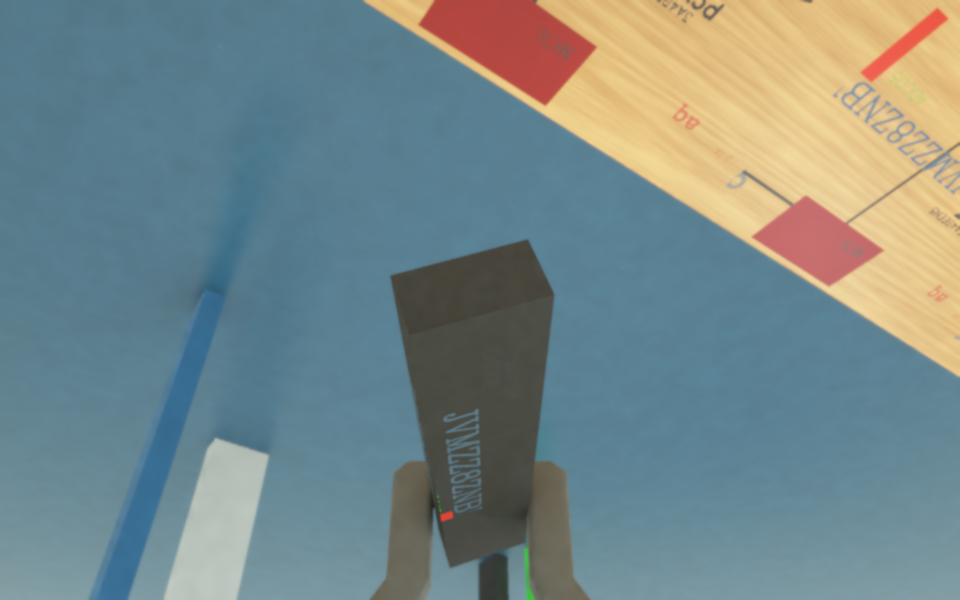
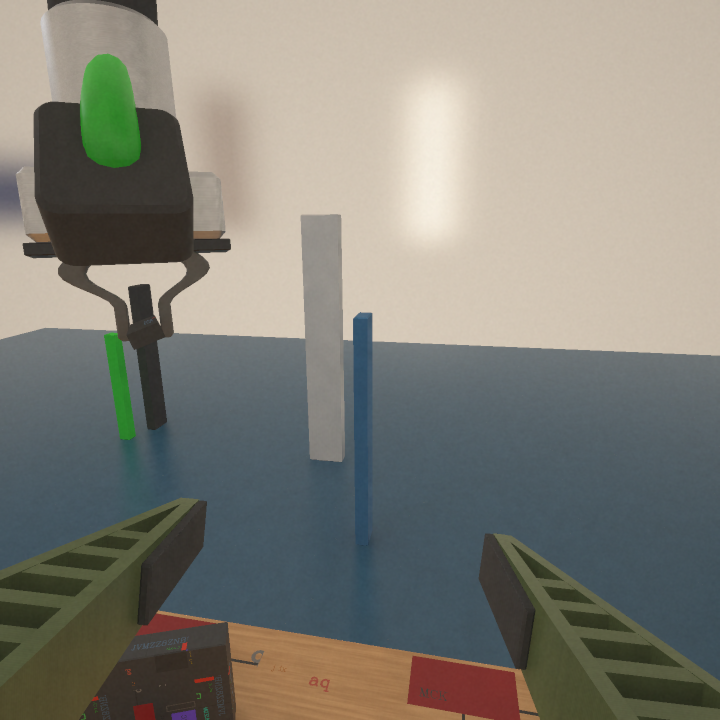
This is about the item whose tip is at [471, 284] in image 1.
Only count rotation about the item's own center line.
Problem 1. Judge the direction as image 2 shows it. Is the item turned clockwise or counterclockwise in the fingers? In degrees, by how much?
Counterclockwise, 18°
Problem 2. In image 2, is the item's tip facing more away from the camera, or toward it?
Toward
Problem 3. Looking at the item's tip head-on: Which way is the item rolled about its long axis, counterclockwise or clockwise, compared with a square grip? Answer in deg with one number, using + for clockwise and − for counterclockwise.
-18
